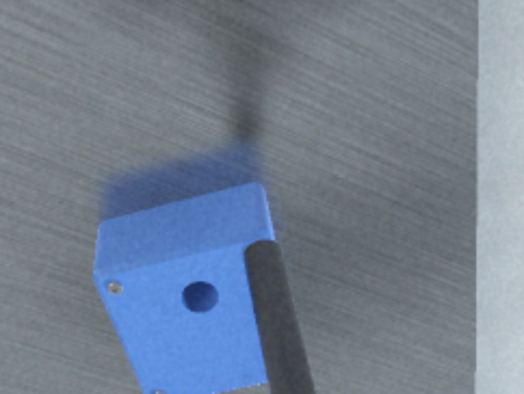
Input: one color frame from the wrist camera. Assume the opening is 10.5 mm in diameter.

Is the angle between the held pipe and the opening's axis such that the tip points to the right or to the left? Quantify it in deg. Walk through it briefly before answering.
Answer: Tip at (262, 255)
30 mm back along its center line: (281, 339)
If it were straight, that would be at (273, 329)
The difference has a component of 7.9 px to the right
At about 4.35 px/mm, that's 7.9 / 4.35 = 1.8 mm
Its tail end leans asin(1.8 / 30) = 3° that way, so its tip points to the left
=> 3 degrees left

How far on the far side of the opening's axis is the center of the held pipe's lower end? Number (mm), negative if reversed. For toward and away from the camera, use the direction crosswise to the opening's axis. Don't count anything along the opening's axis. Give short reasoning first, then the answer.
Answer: Tip at (262, 255), opening at (200, 297)
Gap along the axis ≈ 7.5 mm
Pushed straight in, it lands at (260, 239)
Its miss has a component of 51.8 px nearer to the camera
Scale that way ≈ 3.2 px/mm
Offset = 51.8 / 3.2 = 16.2 mm
=> -16.2

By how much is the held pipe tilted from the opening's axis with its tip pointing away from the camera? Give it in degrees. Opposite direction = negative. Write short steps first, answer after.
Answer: Tip at (262, 255)
30 mm back along its center line: (281, 339)
If it were straight, that would be at (273, 329)
The difference has a component of 11.2 px further from the camera
At about 3.44 px/mm, that's 11.2 / 3.44 = 3.3 mm
Its tail end leans asin(3.3 / 30) = 6° that way, so its tip points nearer to the camera
=> -6

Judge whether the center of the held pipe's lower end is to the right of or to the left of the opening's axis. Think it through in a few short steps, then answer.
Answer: Tip at (262, 255), opening at (200, 297)
Gap along the axis ≈ 7.5 mm
Pushed straight in, it lands at (260, 239)
Its miss has a component of 65.2 px to the right
Scale that way ≈ 3.72 px/mm
Offset = 65.2 / 3.72 = 17.5 mm
=> right
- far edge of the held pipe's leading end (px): (263, 271)
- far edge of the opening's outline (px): (202, 312)
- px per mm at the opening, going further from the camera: 3.0
